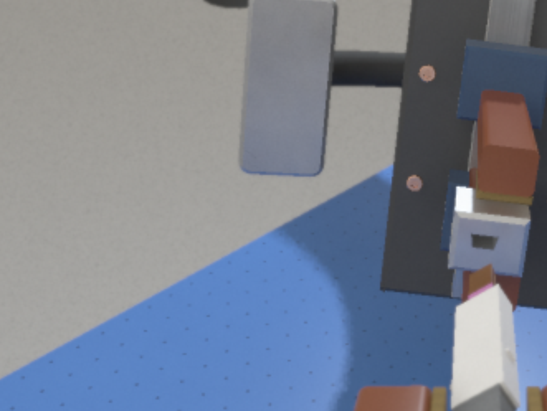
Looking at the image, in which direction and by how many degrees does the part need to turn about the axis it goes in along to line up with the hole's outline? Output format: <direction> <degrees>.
clockwise 39
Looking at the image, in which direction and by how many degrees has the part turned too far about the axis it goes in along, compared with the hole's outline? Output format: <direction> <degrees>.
counterclockwise 39
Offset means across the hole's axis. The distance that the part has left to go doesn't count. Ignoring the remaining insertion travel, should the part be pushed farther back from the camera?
No.
